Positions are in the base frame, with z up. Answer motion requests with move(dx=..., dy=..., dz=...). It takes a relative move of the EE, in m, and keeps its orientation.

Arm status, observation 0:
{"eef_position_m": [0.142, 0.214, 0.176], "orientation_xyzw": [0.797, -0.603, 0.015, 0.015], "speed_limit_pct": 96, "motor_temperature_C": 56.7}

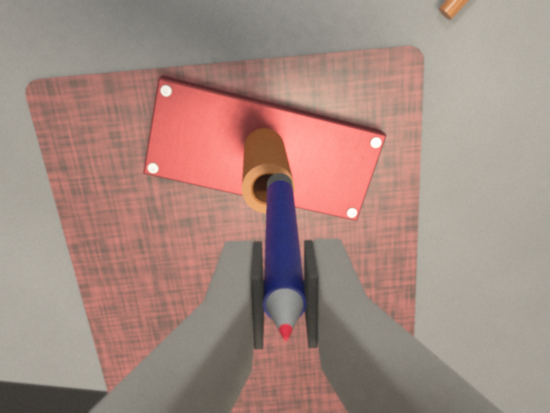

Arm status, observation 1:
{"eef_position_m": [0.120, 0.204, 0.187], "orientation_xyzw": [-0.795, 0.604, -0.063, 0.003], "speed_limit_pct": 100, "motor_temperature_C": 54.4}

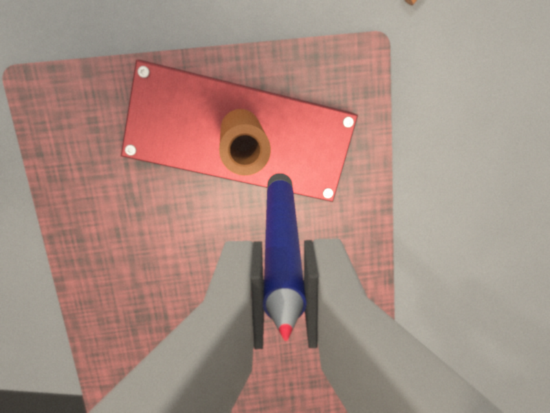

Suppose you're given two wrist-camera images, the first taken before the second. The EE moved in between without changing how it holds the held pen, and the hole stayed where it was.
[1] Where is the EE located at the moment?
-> [0.120, 0.204, 0.187]
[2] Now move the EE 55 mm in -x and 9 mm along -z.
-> move(dx=-0.055, dy=0.000, dz=-0.009)
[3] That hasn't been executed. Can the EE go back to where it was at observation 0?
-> move(dx=0.022, dy=0.010, dz=-0.011)
